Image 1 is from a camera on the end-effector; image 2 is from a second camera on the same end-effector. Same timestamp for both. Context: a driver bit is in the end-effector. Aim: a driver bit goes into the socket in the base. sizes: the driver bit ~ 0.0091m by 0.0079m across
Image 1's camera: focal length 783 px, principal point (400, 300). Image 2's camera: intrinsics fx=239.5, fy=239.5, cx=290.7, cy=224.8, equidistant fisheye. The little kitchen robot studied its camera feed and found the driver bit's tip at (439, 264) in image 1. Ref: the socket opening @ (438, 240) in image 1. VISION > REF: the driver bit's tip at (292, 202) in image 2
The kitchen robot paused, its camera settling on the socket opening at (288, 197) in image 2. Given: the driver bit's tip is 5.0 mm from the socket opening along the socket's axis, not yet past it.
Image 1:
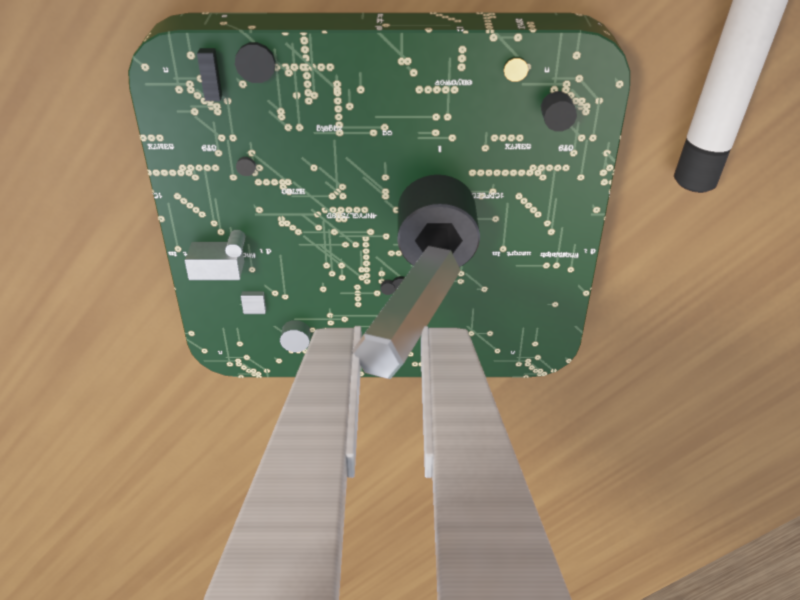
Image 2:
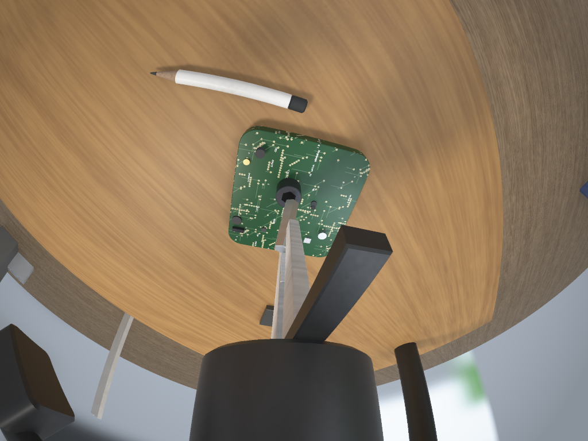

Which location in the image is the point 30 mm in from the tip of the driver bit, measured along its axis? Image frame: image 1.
(382, 349)
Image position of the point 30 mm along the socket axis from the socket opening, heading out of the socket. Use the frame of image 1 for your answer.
(445, 341)
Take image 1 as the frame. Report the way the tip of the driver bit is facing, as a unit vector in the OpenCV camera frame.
[0.35, -0.50, 0.79]
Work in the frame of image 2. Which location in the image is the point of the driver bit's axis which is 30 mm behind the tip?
(282, 245)
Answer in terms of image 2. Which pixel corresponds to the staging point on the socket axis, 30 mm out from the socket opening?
(288, 227)
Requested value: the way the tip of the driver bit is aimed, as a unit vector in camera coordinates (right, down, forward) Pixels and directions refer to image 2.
[0.18, -0.83, 0.53]
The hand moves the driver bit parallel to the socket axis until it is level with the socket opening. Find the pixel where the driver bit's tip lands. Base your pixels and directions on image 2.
(292, 198)
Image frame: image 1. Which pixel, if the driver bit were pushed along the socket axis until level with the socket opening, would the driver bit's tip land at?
(438, 250)
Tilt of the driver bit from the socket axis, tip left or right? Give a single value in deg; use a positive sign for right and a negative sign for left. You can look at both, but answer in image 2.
10.4
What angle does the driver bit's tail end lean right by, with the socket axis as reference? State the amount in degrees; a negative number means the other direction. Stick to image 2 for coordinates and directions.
-10.4
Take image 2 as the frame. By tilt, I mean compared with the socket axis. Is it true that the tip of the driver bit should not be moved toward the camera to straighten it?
Yes
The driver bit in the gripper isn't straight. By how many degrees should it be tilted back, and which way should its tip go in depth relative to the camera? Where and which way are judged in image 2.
18.9°, tip away from the camera
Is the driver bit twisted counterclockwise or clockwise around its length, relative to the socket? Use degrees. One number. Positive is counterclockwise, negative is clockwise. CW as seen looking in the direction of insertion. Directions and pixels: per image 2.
0.0
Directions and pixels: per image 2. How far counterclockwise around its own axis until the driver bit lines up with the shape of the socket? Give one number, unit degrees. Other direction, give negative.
0.0
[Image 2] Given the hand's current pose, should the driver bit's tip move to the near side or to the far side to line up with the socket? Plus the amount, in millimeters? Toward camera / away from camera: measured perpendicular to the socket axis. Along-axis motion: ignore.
near side, 0.5 mm
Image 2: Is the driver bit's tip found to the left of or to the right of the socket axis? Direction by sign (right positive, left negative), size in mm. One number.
2.2
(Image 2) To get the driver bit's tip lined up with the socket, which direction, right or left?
left
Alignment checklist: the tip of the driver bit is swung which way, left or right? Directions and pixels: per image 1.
right
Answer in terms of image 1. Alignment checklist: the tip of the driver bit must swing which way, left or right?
left
